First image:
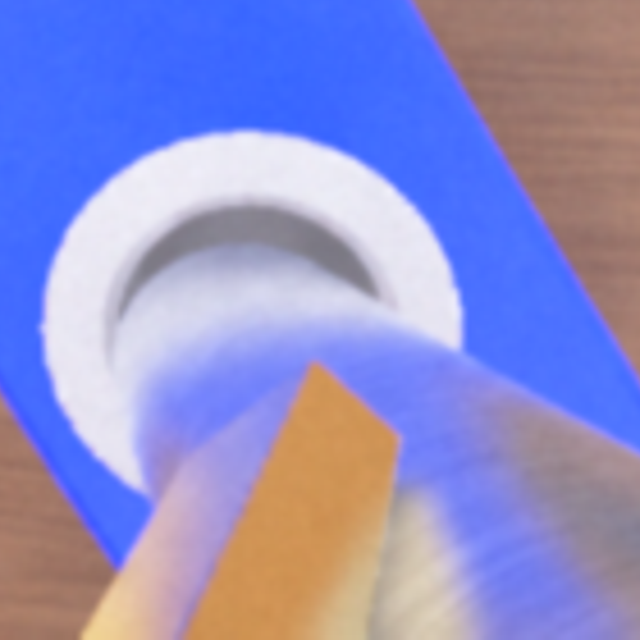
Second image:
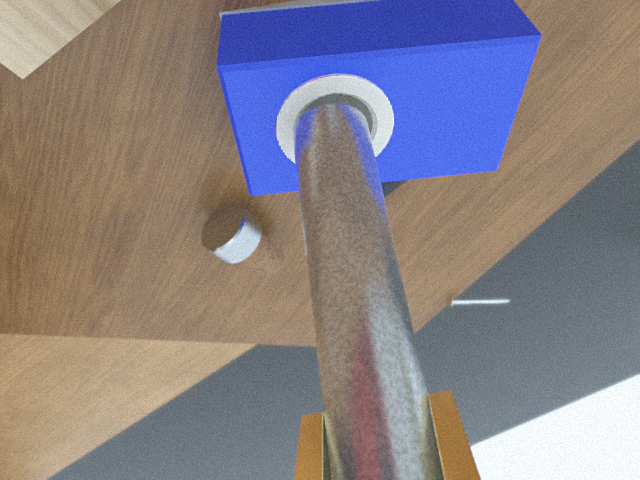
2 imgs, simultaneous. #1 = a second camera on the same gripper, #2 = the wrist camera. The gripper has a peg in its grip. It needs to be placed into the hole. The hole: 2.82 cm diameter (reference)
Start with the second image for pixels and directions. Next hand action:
Swing the peg's rear end 11° towards the camera, pivoting on its tip. Shift the peg 2.0 mm right and 2.3 mm away from the camera. Then slide it straight in.
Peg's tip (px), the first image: [245, 372]
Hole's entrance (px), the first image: [252, 336]
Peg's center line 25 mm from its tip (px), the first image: [283, 420]
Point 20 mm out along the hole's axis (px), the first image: [249, 392]
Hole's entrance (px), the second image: [335, 130]
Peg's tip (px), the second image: [330, 131]
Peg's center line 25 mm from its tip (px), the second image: [339, 189]
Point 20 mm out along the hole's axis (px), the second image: [341, 166]
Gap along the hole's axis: 3.5 mm
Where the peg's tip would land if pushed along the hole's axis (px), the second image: [329, 125]
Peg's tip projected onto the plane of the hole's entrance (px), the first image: [245, 363]
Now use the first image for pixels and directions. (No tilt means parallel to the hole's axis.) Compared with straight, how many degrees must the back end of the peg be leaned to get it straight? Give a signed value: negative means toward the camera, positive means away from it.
+7°
